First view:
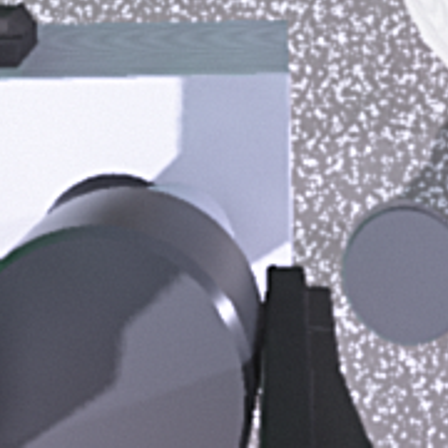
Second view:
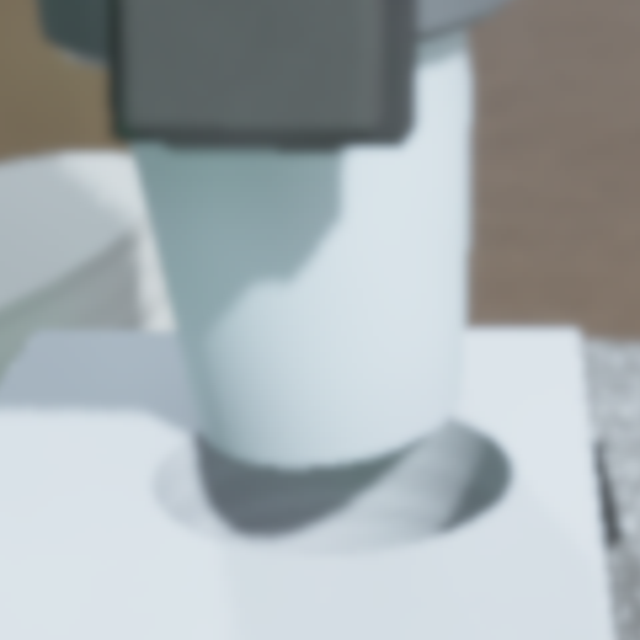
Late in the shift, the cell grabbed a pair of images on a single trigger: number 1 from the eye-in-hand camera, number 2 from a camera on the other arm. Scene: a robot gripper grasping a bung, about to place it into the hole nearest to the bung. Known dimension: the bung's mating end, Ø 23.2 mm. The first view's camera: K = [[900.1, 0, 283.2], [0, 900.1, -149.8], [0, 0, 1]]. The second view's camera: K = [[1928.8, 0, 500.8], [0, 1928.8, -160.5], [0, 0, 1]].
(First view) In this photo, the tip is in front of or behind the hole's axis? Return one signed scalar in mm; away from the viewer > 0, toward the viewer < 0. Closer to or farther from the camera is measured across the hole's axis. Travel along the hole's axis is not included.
-4.0
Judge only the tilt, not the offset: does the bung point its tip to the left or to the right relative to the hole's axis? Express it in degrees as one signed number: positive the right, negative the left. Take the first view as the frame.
5.1
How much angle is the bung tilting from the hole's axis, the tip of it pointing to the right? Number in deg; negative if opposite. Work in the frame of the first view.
5.1
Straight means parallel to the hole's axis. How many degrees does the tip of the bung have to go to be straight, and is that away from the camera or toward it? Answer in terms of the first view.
3.6°, toward the camera
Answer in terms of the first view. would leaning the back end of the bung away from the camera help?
yes
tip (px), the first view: (172, 246)
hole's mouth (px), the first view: (114, 250)
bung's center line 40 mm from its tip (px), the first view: (103, 376)
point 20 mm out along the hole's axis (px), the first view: (85, 319)
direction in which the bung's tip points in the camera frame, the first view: [0.06, 0.10, 0.99]
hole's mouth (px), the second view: (334, 471)
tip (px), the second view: (331, 402)
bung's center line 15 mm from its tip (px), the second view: (308, 195)
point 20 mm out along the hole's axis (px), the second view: (332, 169)
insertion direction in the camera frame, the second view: [0.00, 1.00, 0.09]
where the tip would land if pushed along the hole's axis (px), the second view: (331, 418)
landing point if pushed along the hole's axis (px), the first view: (173, 242)
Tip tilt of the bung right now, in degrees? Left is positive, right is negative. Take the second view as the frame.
-5.5°
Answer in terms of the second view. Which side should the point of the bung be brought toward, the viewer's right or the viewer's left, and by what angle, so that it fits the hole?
The viewer's left, 5.5°
